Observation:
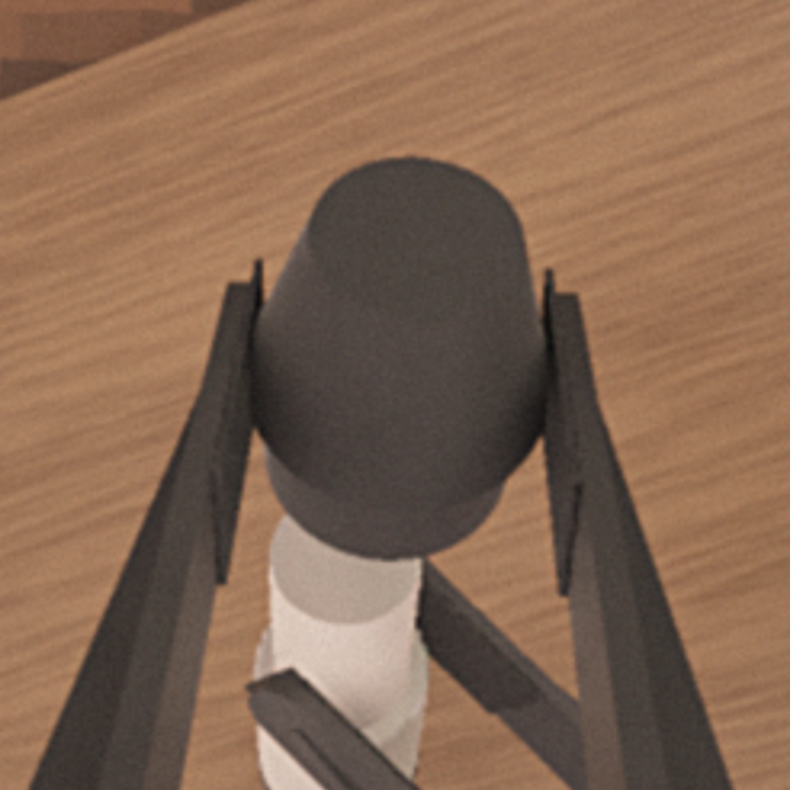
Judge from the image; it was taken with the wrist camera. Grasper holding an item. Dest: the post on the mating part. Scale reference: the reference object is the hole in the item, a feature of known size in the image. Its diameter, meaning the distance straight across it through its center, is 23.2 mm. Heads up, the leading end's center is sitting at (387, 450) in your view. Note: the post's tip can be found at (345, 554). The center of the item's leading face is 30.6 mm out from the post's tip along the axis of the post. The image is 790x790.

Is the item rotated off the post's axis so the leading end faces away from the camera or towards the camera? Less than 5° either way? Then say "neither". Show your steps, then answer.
Leading end at (387, 450)
30 mm back along its center line: (408, 301)
If it were straight, that would be at (398, 296)
The difference has a component of 5.0 px towards the camera
At about 7.17 px/mm, that's 5.0 / 7.17 = 0.7 mm
Its tail end leans asin(0.7 / 30) = 1° that way, so its leading end points away from the camera
Final answer: neither
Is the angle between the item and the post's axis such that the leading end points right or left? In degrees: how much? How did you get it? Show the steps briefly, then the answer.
Leading end at (387, 450)
30 mm back along its center line: (408, 301)
If it were straight, that would be at (398, 296)
The difference has a component of 10.3 px right
At about 9.29 px/mm, that's 10.3 / 9.29 = 1.1 mm
Its tail end leans asin(1.1 / 30) = 2° that way, so its leading end points left
Final answer: 2° left
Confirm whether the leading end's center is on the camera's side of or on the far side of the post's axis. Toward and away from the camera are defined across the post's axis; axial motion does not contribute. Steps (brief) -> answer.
Leading end at (387, 450), post at (345, 554)
Gap along the axis ≈ 30.6 mm
Pushed straight on, it lands at (378, 572)
Its miss has a component of 16.5 px towards the camera
Scale that way ≈ 6.42 px/mm
Offset = 16.5 / 6.42 = 2.6 mm
Final answer: camera's side
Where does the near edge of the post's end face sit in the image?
(341, 624)
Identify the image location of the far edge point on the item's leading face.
(391, 351)
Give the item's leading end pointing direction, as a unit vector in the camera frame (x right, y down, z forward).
[-0.09, 0.66, 0.75]
